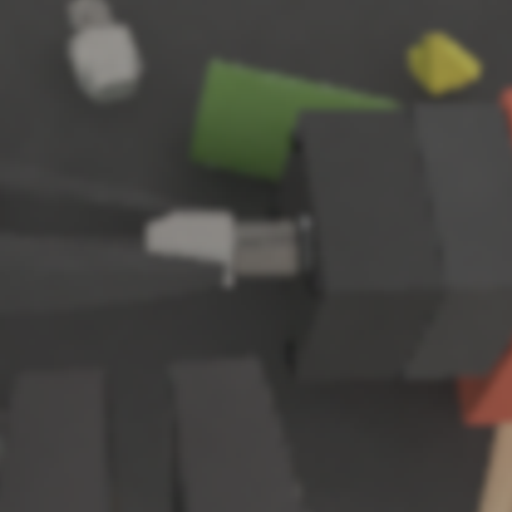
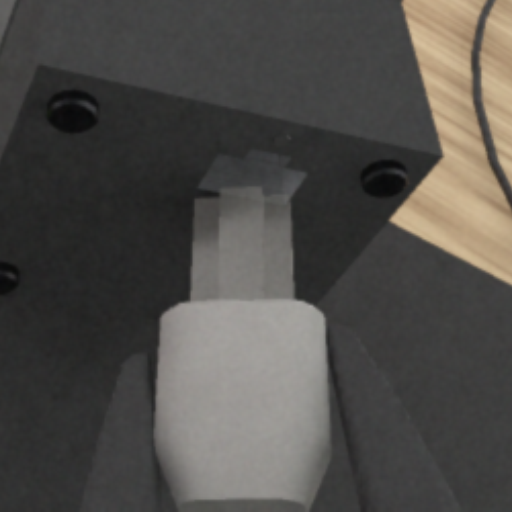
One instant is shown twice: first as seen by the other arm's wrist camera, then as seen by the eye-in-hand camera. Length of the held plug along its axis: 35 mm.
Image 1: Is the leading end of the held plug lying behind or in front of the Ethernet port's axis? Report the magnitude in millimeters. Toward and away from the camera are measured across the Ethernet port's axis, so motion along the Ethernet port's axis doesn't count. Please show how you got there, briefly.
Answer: Image 1: tip at [294, 247], Ethernet port at [306, 240]
Image 2: tip at [244, 210], Ethernet port at [252, 180]
Let g be the gap along the axis, d the offset away from image 1's camera, and s the offset downward in image 1
s ≈ 1.7 mm
In image 1 it looks 2.7 mm out along the axis: 0.98 g + 0.21 d = 2.7
In image 2 it looks -1.4 mm across the axis (right is positive): -0.85 d + 0.53 s = -1.4
Solving: g = 2.2 mm, d = 2.7 mm
So: behind, 2.7 mm

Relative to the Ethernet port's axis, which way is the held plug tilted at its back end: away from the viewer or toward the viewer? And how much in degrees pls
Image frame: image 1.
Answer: away, 6 deg

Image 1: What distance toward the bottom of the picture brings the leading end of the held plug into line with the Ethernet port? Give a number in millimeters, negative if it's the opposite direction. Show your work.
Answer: Tip at [294, 247], Ethernet port at [306, 240]
Gap along the axis ≈ 2.2 mm
Pushed straight in, it lands at [304, 247]
Its miss has a component of 7.0 px toward the bottom of the picture
Scale that way ≈ 4.21 px/mm
Offset = 7.0 / 4.21 = 1.7 mm
So: -1.7

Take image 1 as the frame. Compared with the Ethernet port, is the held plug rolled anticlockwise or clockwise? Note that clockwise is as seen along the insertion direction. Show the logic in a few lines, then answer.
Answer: Across its tip, its midline runs from [294, 262] to [295, 231]
Matched to the Ethernet port, that would run from [293, 256] to [296, 237]
So it's rolled about 27° anticlockwise
So: anticlockwise
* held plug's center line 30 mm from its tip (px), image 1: [169, 251]
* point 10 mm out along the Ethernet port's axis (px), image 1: [264, 241]
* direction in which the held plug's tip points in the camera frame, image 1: [0.99, -0.03, -0.11]
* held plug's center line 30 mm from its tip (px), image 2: [242, 459]
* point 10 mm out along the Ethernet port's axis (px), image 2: [259, 249]
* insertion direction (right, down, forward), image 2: [-0.06, -0.69, 0.72]
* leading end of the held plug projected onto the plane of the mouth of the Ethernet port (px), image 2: [242, 195]

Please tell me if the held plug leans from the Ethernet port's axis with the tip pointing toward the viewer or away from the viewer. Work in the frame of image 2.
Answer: toward

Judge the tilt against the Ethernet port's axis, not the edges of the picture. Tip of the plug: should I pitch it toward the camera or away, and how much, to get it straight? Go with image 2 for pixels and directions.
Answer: Away, 4°
